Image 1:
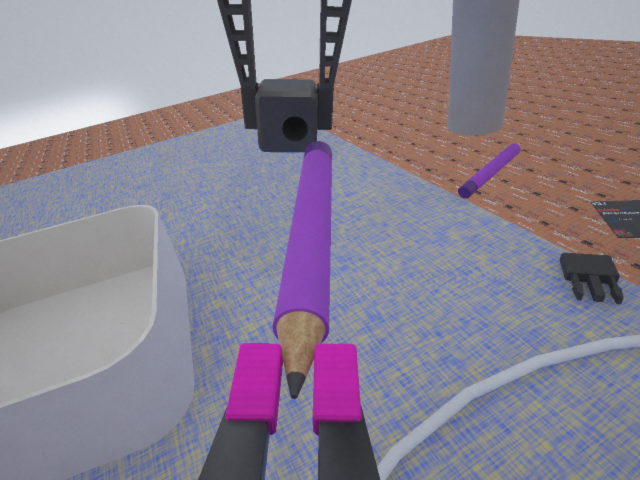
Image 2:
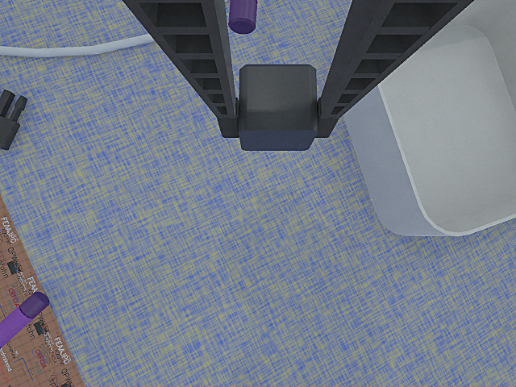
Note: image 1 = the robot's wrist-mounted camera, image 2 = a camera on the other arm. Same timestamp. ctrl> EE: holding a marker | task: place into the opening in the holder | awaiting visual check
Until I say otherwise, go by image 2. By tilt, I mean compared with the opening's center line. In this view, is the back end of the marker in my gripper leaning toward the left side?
No
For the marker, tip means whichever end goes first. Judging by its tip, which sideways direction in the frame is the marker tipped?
Left
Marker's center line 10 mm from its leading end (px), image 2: [243, 8]
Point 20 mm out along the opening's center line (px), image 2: [266, 41]
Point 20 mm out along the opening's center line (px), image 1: [294, 142]
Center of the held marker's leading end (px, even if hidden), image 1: [318, 153]
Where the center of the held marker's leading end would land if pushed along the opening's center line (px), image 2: [241, 84]
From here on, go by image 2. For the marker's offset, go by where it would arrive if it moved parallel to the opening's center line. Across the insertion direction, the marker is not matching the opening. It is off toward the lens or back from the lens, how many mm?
Back from the lens, 2.2 mm.
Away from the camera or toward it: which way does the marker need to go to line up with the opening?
toward
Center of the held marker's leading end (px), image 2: [241, 27]
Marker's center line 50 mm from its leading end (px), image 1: [313, 201]
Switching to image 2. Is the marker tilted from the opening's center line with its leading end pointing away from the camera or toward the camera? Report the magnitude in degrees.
Away, 2°
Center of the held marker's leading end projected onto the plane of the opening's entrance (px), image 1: [316, 133]
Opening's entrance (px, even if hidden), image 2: [266, 82]
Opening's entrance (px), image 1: [295, 129]
